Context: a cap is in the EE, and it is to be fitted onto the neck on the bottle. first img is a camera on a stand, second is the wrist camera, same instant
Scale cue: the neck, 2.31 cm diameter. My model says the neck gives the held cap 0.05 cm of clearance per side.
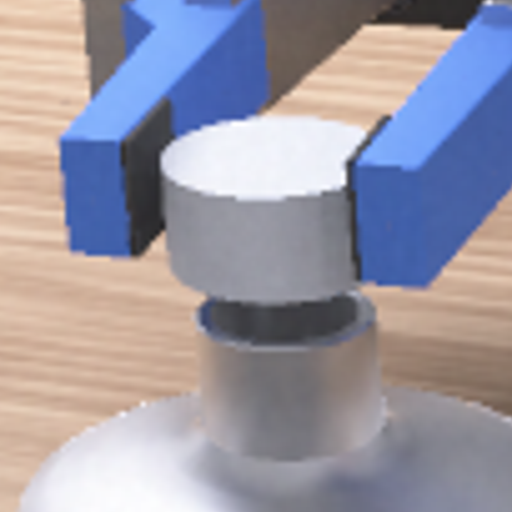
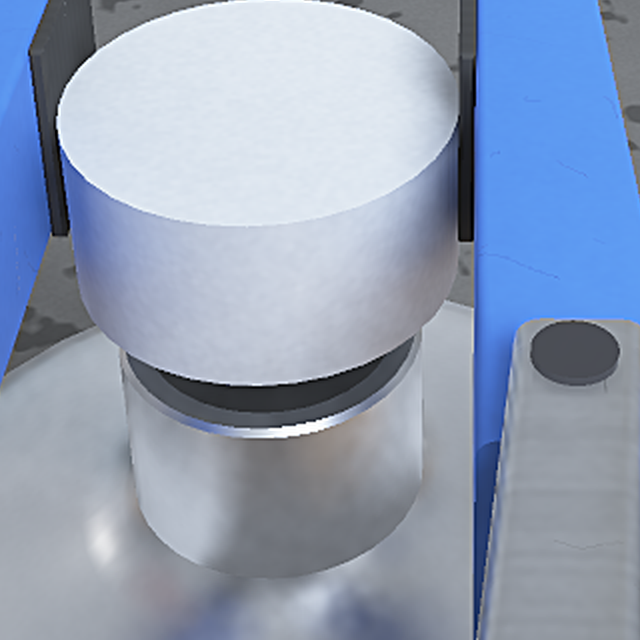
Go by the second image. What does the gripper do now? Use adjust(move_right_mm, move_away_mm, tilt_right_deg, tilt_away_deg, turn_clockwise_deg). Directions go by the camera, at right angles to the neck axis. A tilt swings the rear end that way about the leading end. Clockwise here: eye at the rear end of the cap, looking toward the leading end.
adjust(-0.2, 0.2, 0, 0, 0)
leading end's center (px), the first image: (279, 260)
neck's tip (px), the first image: (284, 311)
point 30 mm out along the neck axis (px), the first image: (268, 87)
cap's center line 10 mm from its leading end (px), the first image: (274, 186)
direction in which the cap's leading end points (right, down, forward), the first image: [0.10, 0.98, 0.19]
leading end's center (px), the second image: (269, 257)
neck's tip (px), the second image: (270, 325)
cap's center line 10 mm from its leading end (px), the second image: (262, 148)
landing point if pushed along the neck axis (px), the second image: (273, 326)
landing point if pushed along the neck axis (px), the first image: (283, 310)
